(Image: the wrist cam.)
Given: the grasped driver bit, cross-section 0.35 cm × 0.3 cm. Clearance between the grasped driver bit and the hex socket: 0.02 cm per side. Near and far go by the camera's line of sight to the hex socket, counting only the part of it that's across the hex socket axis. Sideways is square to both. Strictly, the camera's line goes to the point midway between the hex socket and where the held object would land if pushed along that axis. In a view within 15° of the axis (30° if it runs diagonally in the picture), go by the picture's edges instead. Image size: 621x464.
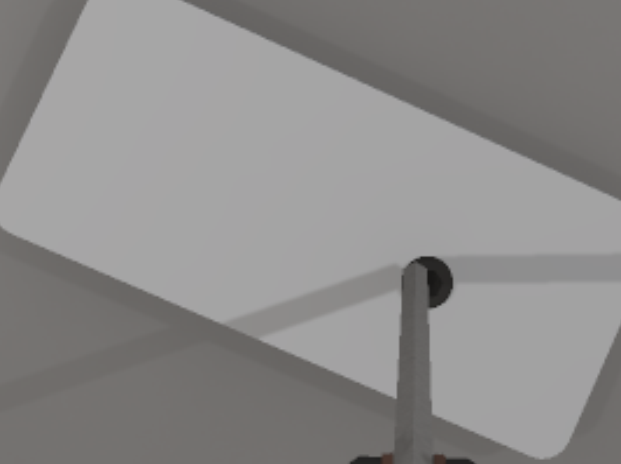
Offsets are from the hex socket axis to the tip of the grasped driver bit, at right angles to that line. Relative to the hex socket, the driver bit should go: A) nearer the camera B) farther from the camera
B
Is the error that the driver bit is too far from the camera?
No
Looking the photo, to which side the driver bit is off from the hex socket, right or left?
Left
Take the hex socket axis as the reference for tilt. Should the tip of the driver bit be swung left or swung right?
It should be swung left.
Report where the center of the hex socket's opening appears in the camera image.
(428, 284)
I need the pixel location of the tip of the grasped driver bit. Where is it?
(415, 274)
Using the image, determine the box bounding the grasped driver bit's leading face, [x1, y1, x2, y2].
[403, 262, 427, 287]
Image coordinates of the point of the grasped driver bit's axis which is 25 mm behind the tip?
(414, 338)
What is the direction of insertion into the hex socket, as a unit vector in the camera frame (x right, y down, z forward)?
[-0.11, 0.01, 0.99]
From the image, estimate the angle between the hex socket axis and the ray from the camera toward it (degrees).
16
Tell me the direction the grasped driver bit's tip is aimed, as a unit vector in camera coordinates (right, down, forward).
[0.02, -0.01, 1.00]
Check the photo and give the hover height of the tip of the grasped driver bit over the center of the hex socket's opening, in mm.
1
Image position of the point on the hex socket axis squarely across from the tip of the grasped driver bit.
(429, 286)
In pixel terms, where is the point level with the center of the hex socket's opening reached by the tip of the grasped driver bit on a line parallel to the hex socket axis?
(413, 272)
